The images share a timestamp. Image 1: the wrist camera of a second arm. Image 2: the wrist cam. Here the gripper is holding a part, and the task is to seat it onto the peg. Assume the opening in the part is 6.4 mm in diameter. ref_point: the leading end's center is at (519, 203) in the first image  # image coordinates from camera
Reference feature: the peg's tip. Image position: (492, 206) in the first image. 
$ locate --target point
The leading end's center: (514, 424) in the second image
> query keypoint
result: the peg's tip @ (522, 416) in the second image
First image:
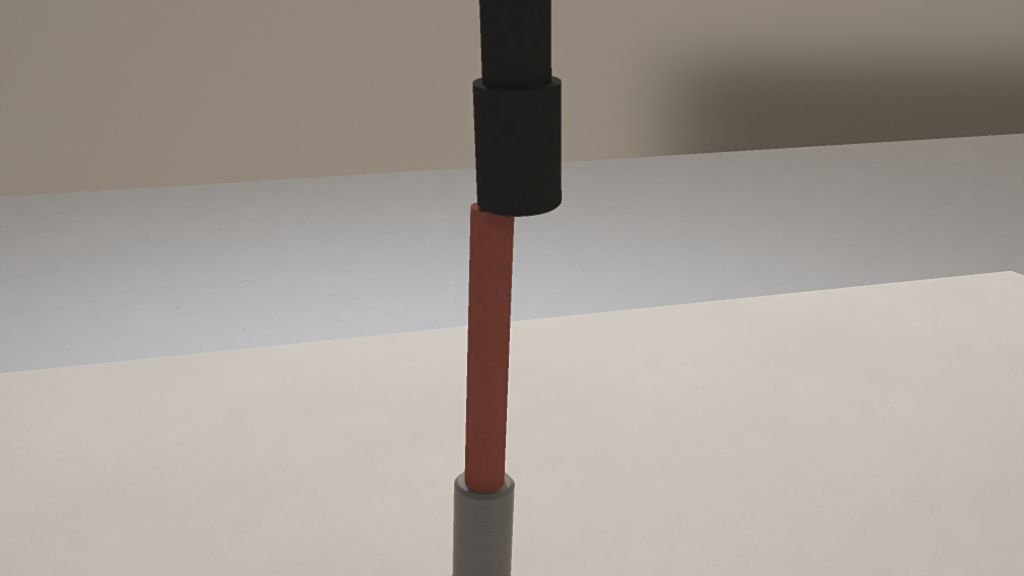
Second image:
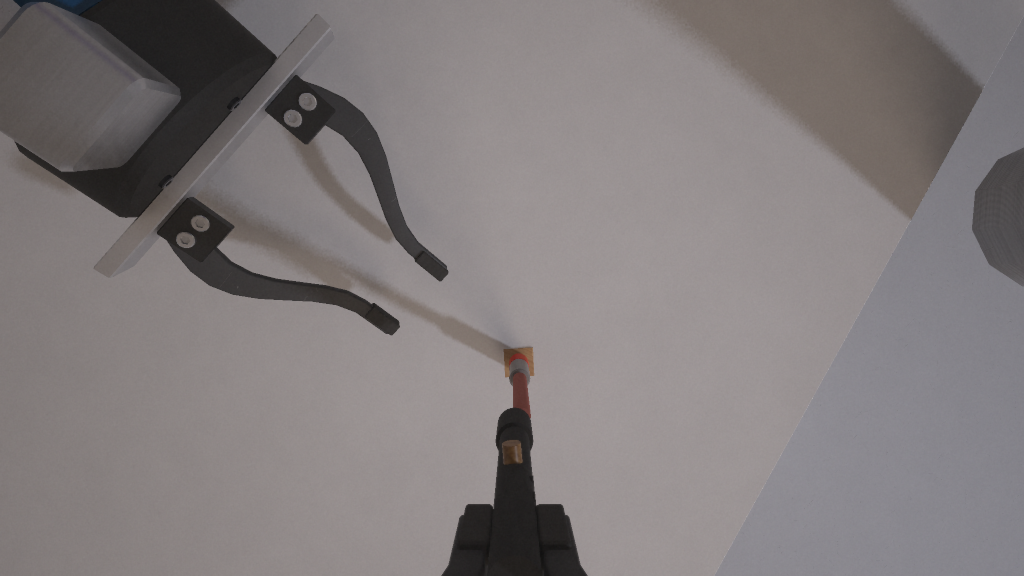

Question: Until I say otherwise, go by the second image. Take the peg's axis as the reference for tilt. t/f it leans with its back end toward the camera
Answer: true

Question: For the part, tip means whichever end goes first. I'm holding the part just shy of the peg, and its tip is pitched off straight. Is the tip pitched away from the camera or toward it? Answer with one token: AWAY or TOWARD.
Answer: AWAY

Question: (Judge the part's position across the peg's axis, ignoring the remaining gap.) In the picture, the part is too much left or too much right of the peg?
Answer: Too much left

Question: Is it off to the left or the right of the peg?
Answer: left

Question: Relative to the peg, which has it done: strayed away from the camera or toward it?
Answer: away

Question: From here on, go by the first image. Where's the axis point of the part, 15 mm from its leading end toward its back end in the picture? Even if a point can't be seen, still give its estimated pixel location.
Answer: (517, 94)

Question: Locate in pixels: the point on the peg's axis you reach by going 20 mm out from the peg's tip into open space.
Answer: (497, 58)

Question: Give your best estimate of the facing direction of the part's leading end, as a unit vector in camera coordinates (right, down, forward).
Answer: [0.02, 0.92, 0.40]

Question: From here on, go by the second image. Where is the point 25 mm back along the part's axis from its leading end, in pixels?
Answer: (514, 451)

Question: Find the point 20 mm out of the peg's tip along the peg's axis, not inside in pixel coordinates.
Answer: (523, 441)

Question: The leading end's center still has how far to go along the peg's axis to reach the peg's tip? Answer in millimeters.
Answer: 0.7 mm

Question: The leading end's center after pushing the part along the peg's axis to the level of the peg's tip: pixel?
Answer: (514, 423)

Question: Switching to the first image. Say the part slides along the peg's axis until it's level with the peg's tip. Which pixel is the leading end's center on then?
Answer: (519, 208)

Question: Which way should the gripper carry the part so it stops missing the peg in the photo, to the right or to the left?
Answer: It should carry it to the left.

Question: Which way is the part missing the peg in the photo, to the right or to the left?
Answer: It's missing it to the right.
